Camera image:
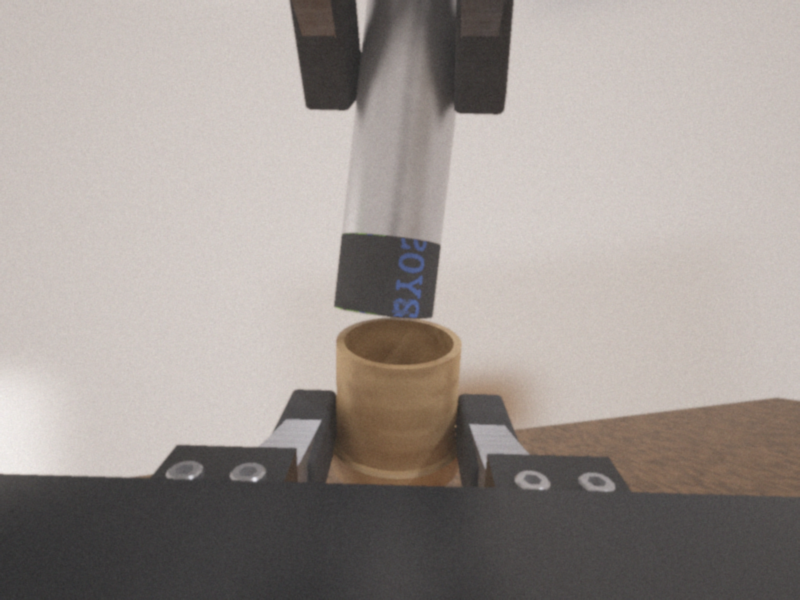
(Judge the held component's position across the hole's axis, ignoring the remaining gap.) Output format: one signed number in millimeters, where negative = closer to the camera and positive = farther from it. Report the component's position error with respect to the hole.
5.1

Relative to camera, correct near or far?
Near

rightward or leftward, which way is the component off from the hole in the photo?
leftward

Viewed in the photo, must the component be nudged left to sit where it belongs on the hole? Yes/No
No

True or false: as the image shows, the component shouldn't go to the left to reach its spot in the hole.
True

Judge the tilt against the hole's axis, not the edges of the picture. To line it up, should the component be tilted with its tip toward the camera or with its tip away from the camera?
Tilt it 17° with its tip away from the camera.

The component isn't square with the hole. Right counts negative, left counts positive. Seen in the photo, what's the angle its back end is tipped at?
-5°

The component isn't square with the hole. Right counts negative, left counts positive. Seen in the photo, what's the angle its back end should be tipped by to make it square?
5°
